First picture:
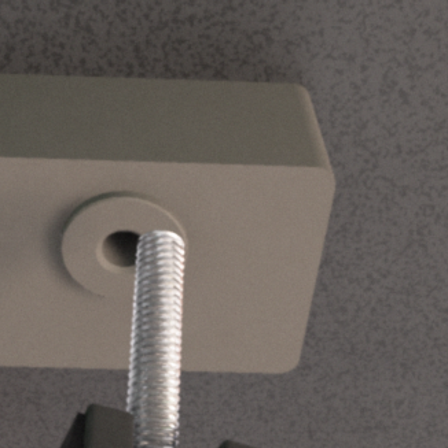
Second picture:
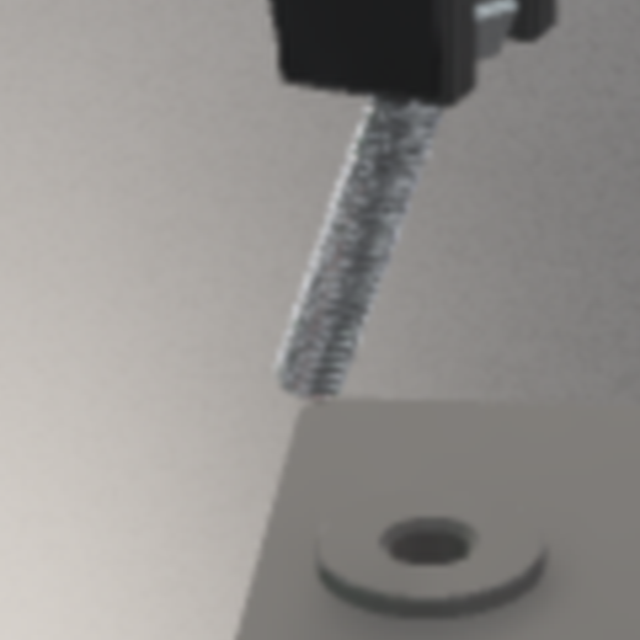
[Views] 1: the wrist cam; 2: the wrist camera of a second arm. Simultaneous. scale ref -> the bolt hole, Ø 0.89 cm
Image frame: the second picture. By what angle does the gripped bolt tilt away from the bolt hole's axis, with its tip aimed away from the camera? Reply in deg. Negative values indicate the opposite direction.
4.1

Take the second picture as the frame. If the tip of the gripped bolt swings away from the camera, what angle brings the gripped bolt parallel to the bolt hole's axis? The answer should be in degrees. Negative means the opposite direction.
-4.1

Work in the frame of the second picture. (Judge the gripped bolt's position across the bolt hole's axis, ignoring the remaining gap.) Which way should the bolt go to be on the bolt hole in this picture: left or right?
right

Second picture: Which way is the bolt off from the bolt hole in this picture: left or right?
left

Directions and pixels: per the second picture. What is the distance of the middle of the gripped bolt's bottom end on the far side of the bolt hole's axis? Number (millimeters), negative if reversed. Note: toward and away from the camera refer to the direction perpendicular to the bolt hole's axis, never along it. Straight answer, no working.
8

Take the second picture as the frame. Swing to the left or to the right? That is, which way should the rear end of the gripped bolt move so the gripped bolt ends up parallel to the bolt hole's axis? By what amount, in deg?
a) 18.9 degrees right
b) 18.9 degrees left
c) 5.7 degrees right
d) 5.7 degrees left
b

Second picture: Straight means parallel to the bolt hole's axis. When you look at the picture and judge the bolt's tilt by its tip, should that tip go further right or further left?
The tip should go further right.

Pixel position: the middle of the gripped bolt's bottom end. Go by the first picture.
[160, 242]

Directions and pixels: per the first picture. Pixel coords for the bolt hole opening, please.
[124, 252]

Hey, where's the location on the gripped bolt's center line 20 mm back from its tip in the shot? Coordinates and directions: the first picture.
[155, 346]

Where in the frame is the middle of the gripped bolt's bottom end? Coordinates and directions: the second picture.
[306, 382]

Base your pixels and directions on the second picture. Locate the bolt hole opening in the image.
[430, 541]

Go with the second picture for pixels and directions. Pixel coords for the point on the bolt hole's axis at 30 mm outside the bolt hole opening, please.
[426, 286]

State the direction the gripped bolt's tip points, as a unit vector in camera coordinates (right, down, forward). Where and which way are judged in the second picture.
[-0.31, 0.80, 0.51]

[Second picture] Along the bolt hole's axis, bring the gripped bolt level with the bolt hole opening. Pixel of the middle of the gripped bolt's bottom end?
[311, 508]

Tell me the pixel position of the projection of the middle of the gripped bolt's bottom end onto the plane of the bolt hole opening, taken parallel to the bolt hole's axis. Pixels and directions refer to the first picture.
[160, 193]
